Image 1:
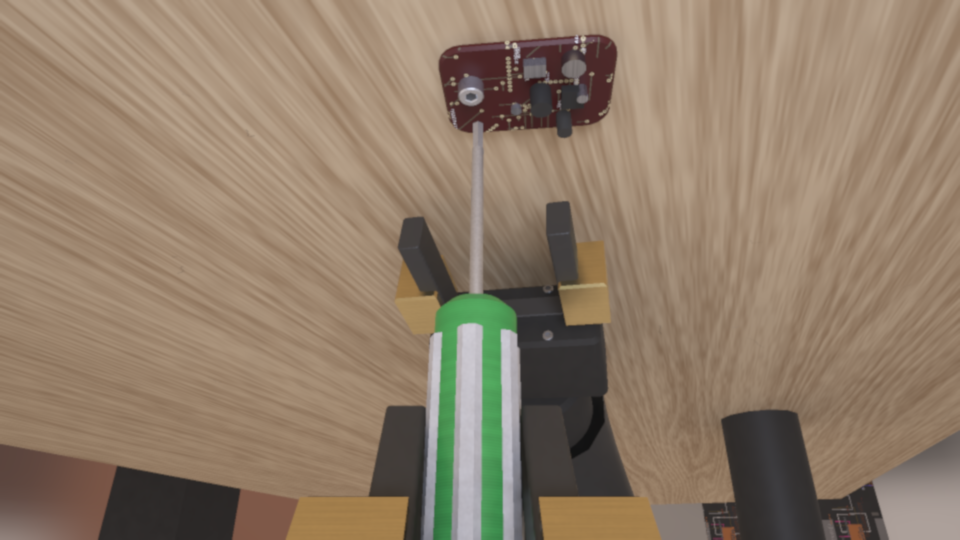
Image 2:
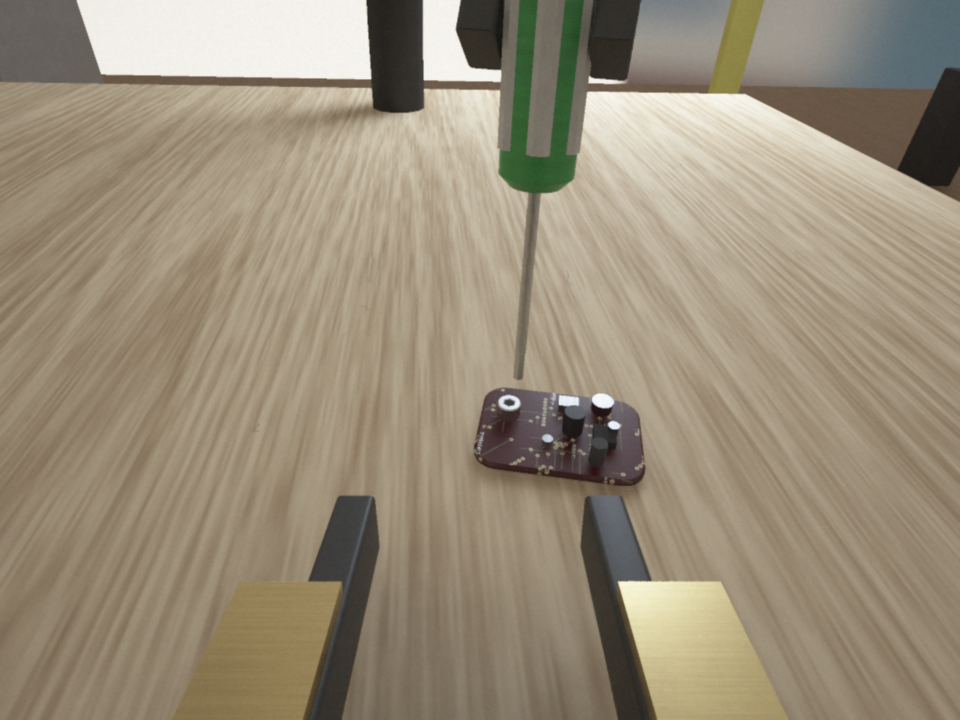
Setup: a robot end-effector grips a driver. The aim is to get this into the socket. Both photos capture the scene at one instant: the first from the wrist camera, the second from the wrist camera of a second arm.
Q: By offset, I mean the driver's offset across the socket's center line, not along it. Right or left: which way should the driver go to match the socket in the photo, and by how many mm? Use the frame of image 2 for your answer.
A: Left, 2.2 mm

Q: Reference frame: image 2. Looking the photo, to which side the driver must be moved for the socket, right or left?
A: Left

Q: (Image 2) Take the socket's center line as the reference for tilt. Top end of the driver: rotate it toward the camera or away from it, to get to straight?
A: Toward
